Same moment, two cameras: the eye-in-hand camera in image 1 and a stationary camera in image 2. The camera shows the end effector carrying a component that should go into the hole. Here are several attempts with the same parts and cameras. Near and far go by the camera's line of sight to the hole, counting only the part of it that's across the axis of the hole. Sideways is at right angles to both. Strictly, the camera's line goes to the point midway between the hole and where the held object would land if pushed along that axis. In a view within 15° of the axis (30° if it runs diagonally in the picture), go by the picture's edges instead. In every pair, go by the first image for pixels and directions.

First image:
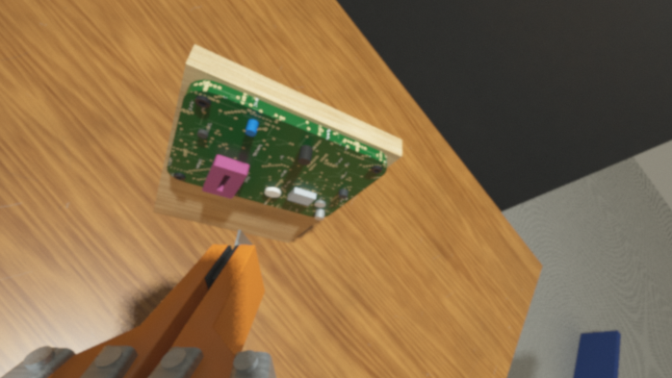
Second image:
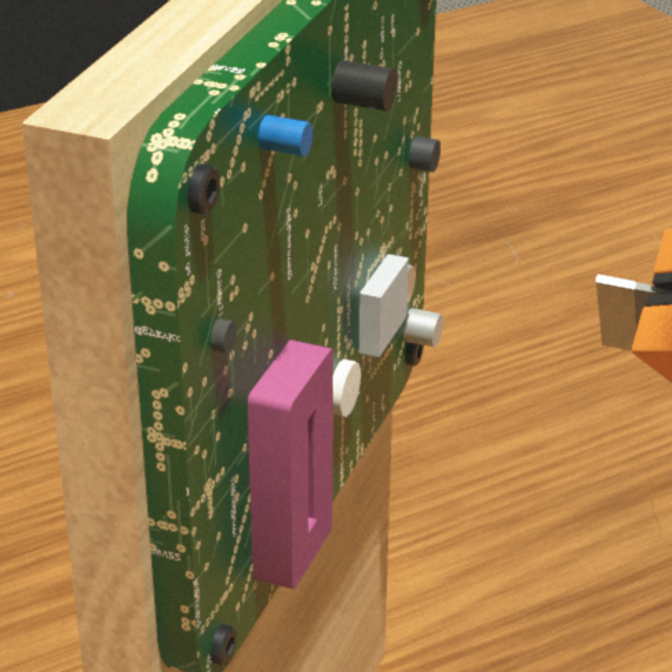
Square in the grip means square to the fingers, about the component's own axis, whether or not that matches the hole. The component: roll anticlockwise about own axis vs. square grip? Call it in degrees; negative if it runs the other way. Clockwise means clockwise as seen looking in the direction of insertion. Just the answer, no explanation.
-4
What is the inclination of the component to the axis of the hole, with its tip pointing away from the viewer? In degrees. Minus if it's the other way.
0
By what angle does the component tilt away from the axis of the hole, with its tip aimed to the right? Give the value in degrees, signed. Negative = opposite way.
0
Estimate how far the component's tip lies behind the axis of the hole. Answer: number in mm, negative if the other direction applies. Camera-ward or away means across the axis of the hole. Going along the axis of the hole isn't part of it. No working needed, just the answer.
-20.8
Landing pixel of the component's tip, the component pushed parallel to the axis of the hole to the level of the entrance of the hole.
[262, 168]
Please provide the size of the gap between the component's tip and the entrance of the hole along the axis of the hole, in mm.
29.1 mm

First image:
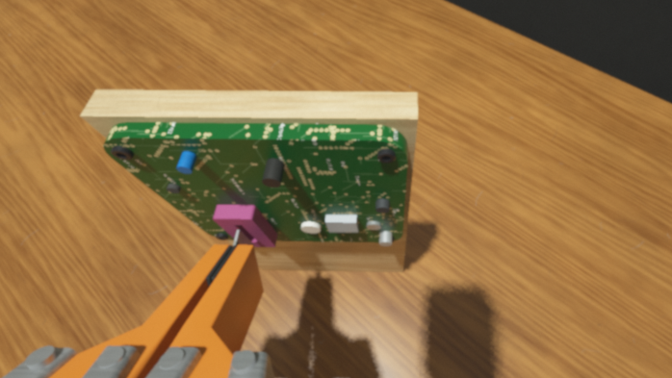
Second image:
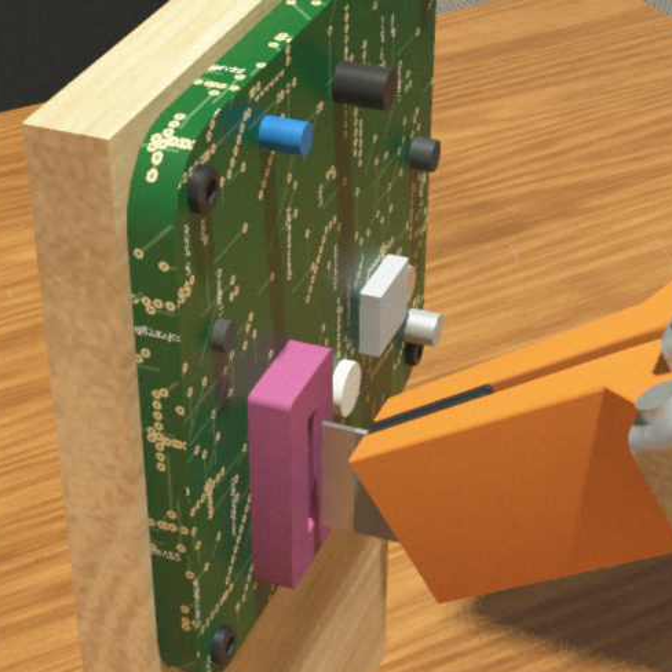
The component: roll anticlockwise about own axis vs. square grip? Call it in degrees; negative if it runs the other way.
0
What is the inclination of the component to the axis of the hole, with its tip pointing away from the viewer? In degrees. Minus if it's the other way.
0
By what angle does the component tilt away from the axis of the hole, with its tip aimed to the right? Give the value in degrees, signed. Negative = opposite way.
0
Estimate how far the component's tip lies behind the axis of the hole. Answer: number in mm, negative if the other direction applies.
0.0
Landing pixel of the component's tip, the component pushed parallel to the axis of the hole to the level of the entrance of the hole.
[246, 234]
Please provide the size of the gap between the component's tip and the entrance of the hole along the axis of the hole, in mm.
1.2 mm

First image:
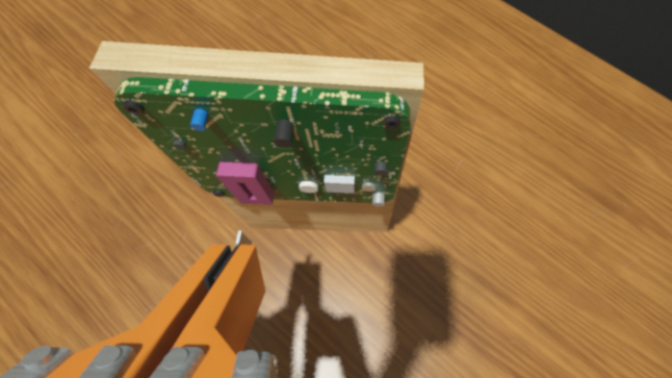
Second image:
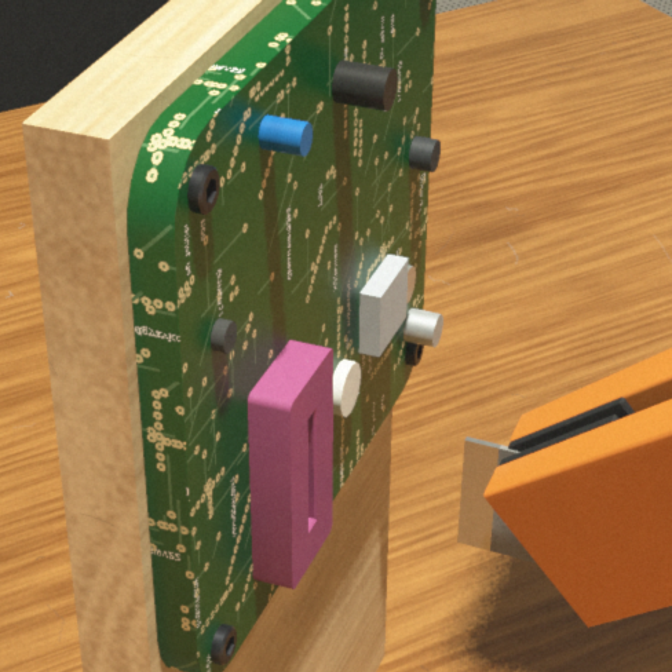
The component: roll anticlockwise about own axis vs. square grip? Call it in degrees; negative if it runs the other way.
-7
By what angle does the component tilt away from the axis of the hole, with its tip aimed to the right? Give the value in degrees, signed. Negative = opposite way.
2
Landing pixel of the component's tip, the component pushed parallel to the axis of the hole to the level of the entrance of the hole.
[254, 191]
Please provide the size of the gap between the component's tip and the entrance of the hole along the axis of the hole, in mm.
17.1 mm

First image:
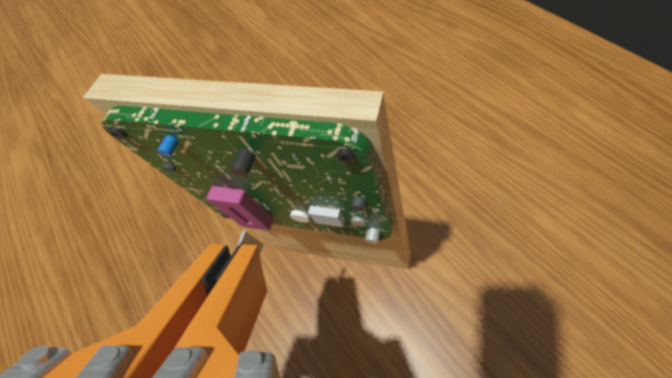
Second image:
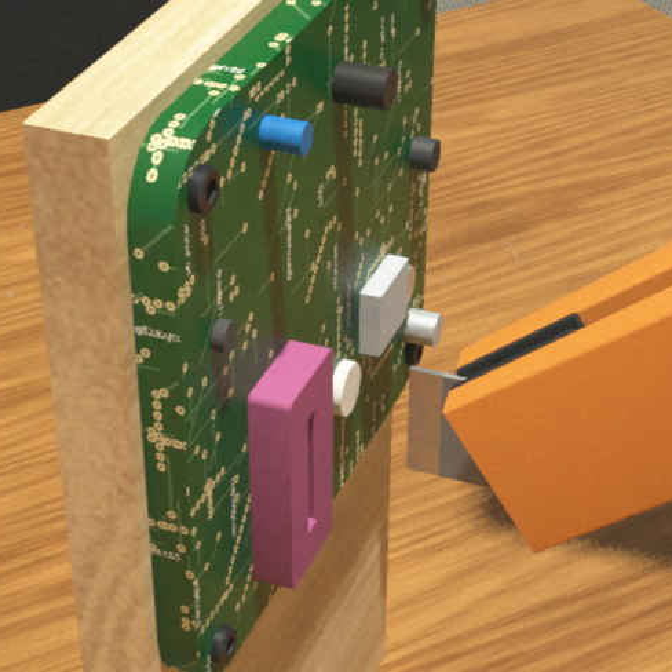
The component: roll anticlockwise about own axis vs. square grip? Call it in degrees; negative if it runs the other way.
6
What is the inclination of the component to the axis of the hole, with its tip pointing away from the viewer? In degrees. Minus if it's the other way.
0
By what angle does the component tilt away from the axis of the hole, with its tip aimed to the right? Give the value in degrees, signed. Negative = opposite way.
0
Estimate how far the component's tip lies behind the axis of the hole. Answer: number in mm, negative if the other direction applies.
-8.0
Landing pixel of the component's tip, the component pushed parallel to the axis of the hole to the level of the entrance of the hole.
[262, 216]
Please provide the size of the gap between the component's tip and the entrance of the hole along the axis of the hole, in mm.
8.0 mm
